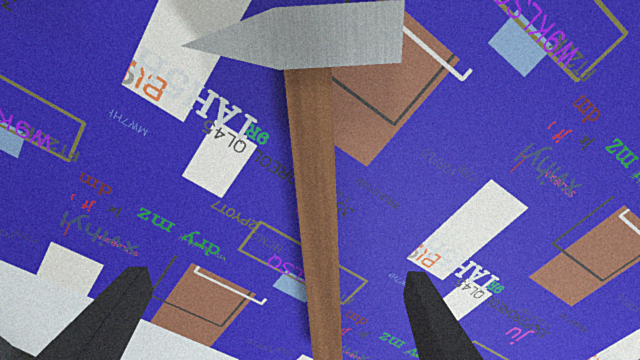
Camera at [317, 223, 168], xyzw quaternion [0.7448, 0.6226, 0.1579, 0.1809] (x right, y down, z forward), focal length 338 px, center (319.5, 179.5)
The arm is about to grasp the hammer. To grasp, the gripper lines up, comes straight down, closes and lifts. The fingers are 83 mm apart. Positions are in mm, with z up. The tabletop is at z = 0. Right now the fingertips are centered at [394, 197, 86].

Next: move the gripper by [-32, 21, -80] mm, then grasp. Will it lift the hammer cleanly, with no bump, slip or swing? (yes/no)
yes

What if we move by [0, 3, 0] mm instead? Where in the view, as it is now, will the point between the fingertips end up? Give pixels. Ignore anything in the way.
[288, 279]

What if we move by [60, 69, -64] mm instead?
[434, 258]
